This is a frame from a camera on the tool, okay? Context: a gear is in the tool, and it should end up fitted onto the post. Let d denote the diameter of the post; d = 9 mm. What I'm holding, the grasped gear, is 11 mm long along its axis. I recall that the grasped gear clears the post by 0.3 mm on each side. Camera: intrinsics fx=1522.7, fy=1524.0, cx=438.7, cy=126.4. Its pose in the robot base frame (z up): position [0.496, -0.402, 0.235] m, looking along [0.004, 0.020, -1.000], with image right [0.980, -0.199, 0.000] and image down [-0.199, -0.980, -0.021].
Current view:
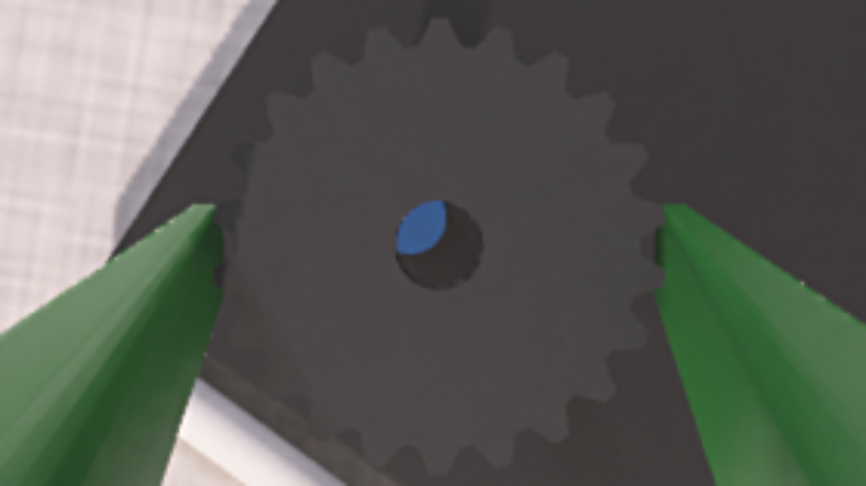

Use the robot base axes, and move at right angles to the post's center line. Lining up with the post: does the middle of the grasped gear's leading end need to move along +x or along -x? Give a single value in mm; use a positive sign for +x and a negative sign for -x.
-3.2

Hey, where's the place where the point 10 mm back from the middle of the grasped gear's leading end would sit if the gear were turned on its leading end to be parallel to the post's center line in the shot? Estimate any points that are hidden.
(438, 247)

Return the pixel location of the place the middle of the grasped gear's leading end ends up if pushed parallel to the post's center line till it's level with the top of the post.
(438, 233)

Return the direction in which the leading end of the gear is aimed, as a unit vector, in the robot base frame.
[-0.01, -0.03, -1.00]

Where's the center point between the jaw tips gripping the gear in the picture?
(439, 248)

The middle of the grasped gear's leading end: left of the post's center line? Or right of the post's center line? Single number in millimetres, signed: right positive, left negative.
+3.6

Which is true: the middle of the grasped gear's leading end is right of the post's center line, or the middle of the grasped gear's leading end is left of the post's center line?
Right

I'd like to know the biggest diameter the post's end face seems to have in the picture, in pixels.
70 px

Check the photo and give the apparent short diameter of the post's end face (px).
69 px

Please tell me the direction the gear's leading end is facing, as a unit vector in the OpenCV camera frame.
[0.00, 0.05, 1.00]

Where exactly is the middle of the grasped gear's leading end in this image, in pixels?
(438, 242)

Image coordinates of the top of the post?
(410, 218)
